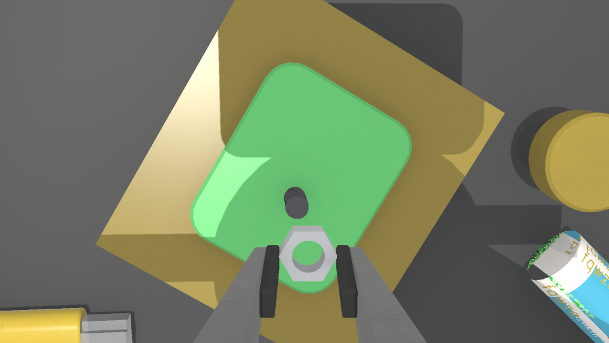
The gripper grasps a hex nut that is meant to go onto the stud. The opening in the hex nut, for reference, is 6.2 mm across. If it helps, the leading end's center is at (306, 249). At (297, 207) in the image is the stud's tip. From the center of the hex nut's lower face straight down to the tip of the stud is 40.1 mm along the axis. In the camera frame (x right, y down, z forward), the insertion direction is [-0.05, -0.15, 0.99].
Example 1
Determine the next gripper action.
It's lined up and straight, so slide it straight on.
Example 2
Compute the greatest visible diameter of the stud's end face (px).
23 px
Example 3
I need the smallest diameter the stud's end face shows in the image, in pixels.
22 px
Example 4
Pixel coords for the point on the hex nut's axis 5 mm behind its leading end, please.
(308, 256)
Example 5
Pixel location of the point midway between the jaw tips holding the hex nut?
(307, 256)
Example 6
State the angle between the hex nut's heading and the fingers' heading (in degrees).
5 degrees
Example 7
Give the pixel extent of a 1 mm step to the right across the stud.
4.0
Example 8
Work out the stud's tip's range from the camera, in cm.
17.9 cm
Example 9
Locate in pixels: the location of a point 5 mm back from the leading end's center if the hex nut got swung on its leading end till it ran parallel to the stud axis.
(308, 256)
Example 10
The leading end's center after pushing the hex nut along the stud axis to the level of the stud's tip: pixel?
(297, 207)
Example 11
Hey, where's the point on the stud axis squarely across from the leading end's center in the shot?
(306, 249)
